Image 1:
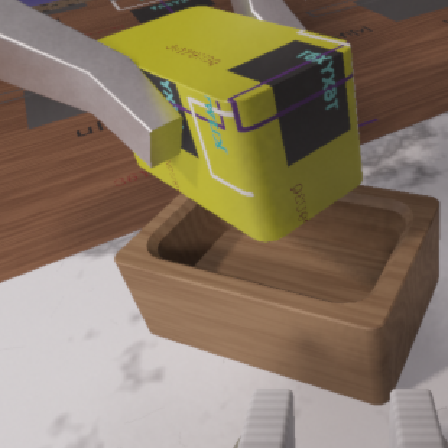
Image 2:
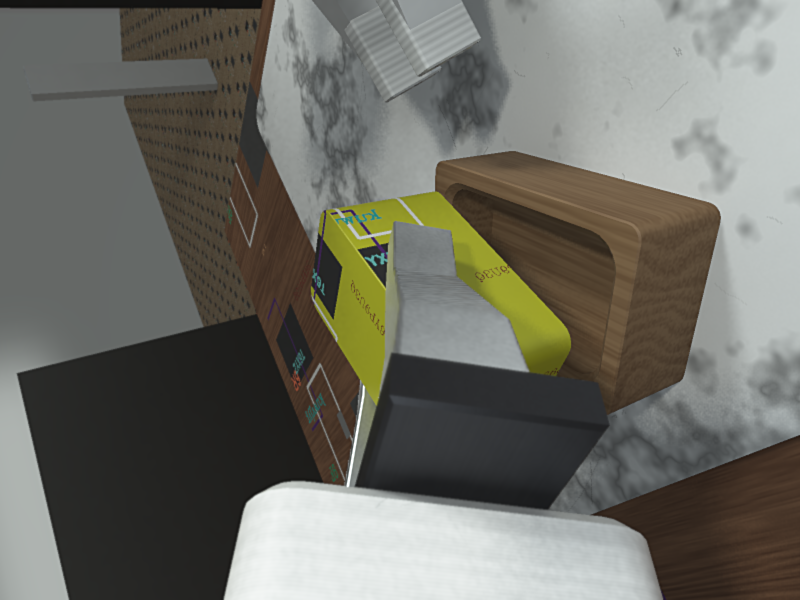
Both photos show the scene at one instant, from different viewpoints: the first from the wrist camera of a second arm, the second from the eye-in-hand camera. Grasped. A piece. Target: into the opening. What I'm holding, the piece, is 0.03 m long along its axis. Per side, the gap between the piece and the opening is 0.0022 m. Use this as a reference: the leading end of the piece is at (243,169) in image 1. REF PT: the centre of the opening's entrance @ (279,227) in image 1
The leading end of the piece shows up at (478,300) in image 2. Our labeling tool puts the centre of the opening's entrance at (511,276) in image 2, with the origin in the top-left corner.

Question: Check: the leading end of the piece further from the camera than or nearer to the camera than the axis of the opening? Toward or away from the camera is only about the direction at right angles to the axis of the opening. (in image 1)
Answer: further

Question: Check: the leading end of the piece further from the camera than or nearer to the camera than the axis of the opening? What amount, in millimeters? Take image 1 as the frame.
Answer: 4.3 mm further

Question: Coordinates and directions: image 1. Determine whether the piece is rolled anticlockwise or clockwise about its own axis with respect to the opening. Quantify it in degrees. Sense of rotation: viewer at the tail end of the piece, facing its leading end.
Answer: 21 degrees clockwise

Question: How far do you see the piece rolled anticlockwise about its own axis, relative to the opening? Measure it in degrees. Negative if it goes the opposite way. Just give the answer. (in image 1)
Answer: -21

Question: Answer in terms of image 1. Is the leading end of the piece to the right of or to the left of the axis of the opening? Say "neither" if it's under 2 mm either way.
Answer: left

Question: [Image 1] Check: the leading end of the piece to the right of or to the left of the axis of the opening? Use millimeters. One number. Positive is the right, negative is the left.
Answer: -5.0
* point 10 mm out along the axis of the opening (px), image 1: (271,195)
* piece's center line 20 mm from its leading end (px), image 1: (223,91)
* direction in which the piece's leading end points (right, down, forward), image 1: [0.10, 0.77, 0.63]
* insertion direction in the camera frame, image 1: [0.10, 0.77, 0.63]
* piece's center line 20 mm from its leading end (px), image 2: (407,321)
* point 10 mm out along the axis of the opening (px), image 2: (481,284)
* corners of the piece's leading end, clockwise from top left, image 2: (432,184), (577,338), (527,426), (408,274)
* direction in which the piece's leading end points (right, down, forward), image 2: [0.85, -0.23, 0.48]
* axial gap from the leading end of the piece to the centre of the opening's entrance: 16.4 mm
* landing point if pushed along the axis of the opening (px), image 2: (529,286)
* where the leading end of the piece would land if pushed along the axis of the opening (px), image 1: (257,222)

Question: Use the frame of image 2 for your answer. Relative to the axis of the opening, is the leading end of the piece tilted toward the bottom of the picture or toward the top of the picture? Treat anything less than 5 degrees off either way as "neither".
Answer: neither

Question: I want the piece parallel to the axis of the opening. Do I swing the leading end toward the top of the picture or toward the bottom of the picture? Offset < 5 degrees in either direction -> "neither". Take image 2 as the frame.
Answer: neither
